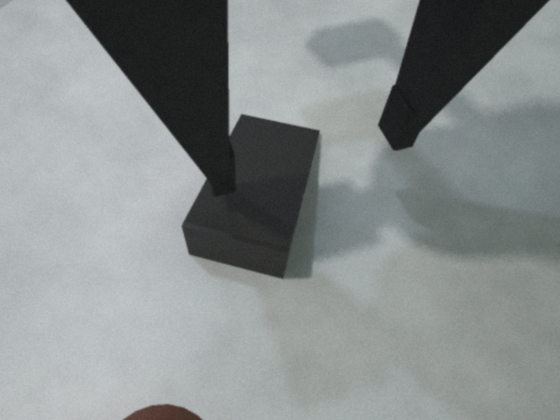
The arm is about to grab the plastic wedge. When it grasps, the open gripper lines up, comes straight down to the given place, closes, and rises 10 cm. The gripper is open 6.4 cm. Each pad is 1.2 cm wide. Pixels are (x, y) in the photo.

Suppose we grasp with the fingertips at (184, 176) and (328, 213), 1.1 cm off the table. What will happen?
It's held firmly, and lifts cleanly.
